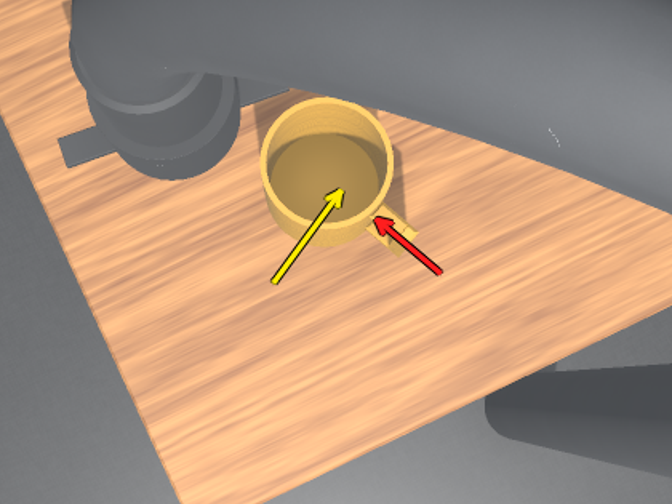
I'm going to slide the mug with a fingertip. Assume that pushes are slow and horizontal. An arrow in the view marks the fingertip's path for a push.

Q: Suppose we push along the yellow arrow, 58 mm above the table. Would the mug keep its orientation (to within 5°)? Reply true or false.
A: false

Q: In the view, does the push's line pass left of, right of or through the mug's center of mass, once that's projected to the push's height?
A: Right of it

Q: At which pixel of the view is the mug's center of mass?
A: [332, 184]

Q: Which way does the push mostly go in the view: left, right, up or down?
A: up
